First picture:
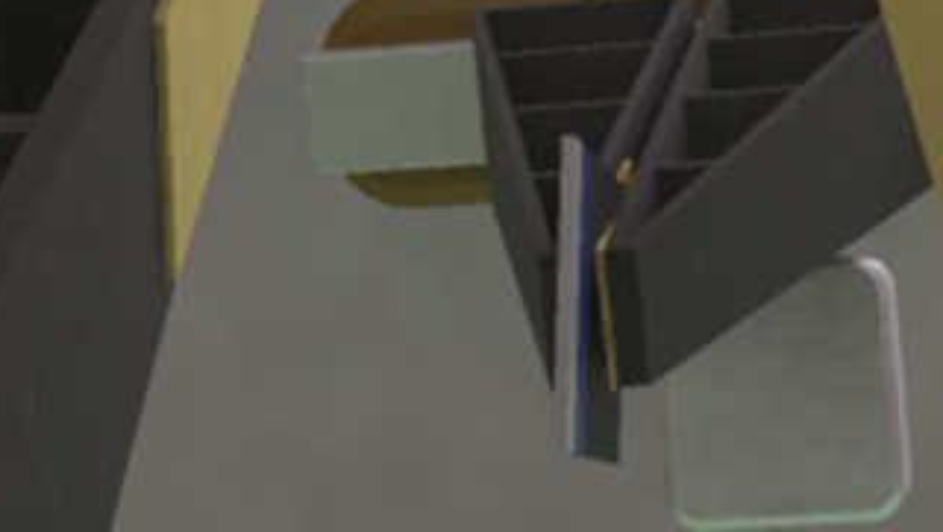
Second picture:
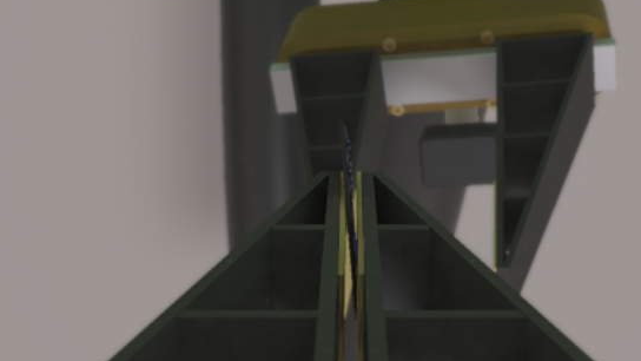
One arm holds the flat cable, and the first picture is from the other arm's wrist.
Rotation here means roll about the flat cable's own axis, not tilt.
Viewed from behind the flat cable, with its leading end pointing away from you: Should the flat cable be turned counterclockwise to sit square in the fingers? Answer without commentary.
no
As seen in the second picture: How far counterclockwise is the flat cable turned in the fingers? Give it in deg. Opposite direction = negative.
4
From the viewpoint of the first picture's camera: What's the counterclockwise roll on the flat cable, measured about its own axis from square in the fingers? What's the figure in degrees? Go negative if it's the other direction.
-4
